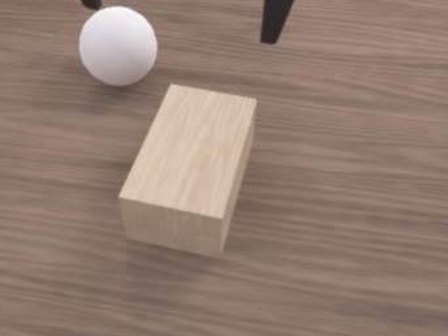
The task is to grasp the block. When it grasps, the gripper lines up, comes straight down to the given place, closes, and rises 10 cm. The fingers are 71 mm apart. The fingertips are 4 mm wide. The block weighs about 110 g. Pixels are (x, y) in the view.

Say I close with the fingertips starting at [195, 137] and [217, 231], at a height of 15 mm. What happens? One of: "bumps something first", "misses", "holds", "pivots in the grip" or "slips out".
bumps something first
